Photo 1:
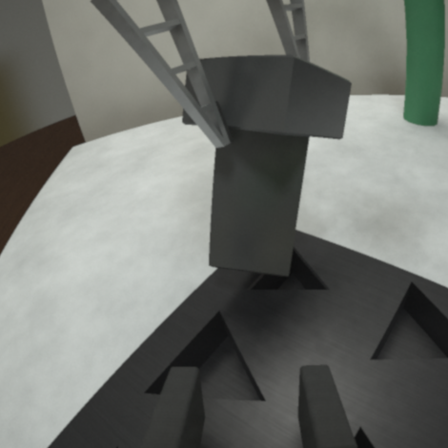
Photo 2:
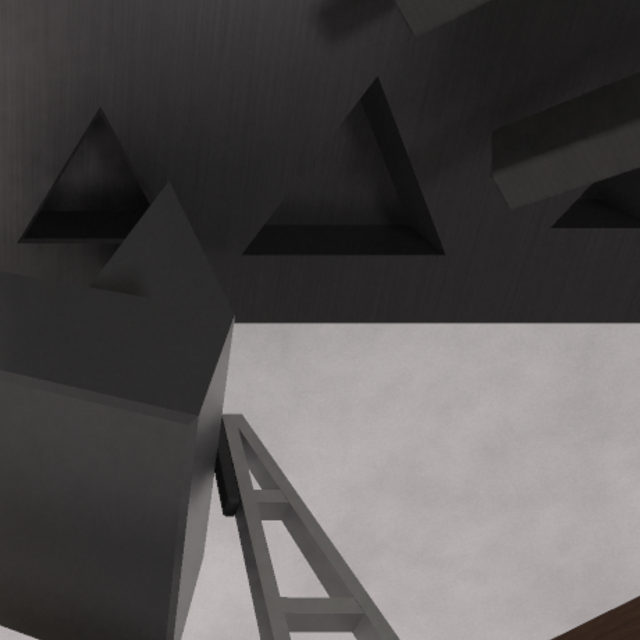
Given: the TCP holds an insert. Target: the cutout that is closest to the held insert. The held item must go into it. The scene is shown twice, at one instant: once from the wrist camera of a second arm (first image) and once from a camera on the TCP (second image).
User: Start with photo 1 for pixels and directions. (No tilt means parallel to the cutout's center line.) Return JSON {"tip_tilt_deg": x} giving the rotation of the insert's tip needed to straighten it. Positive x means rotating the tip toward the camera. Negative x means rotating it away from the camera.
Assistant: {"tip_tilt_deg": -18}

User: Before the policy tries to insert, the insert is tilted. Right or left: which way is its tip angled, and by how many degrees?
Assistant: Left, 13 degrees

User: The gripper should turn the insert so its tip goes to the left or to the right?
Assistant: So the tip goes to the right.

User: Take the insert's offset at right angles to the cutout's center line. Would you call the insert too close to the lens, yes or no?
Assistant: Yes

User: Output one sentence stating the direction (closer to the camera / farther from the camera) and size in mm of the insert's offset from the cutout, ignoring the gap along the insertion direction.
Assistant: The insert is 6 mm closer to the camera.

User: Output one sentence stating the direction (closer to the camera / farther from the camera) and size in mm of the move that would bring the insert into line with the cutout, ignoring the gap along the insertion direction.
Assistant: Move it 6 mm farther from the camera.

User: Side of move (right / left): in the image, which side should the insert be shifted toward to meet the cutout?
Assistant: Right

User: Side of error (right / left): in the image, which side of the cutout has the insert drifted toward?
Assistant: Left
